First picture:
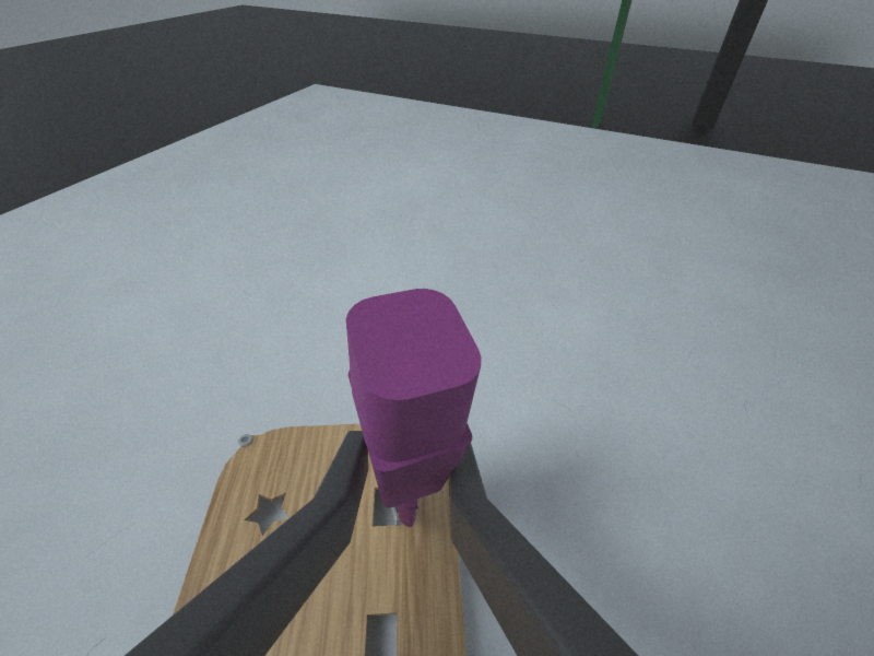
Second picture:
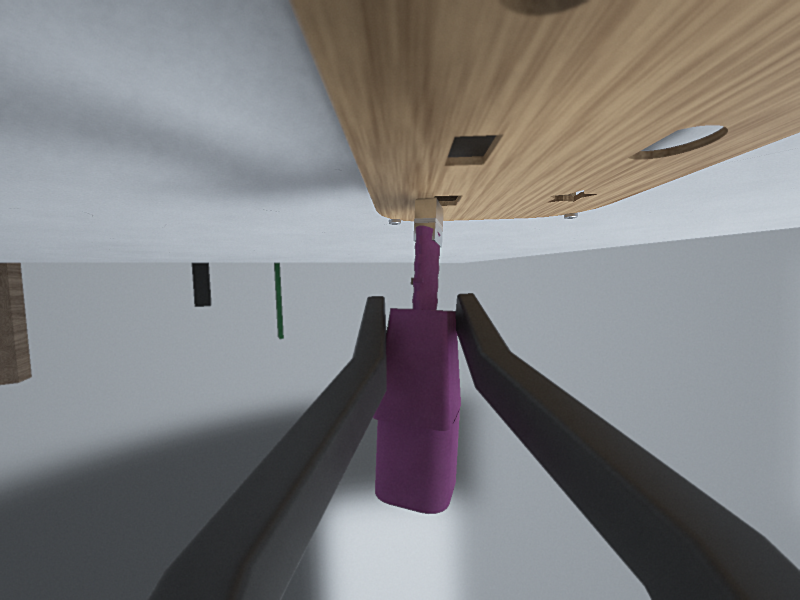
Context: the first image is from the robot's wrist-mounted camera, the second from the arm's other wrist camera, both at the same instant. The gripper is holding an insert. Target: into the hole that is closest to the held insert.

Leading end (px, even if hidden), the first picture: x=400, y=506
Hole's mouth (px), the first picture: x=385, y=505
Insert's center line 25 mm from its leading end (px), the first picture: x=403, y=471
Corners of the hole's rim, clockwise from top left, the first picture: x=374, y=487, x=398, y=486, x=397, y=524, x=372, y=526
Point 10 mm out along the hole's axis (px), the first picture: x=383, y=490
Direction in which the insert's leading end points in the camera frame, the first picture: [-0.09, 0.67, 0.73]
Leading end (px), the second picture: x=430, y=204
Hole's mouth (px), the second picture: x=445, y=201
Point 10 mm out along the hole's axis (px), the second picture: x=446, y=237
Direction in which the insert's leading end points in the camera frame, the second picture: [0.05, -1.00, 0.02]
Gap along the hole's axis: 0.8 mm
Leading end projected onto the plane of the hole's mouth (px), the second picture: x=430, y=201
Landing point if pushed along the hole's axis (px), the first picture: x=400, y=507
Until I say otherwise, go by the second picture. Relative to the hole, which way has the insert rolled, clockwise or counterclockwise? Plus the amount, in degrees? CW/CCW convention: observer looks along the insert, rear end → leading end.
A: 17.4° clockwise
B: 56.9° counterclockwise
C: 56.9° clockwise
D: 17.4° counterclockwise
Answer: D
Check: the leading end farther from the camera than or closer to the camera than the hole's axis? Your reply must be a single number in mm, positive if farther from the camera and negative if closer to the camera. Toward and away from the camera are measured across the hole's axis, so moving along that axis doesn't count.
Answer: -1.3
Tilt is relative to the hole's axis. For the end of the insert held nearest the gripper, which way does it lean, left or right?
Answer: left
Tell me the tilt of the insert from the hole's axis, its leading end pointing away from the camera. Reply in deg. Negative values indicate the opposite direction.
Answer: +4.9
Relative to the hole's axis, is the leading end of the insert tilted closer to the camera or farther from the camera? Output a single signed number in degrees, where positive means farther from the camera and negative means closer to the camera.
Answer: +4.9
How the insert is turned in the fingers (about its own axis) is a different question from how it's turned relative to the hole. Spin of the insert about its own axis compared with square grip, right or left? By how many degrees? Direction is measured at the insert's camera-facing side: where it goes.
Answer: 19.9° left
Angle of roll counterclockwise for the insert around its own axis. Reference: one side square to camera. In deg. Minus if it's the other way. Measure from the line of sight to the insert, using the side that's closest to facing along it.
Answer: +13.7
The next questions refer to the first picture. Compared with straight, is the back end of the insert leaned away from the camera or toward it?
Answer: Toward the camera
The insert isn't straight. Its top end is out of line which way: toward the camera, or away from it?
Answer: toward
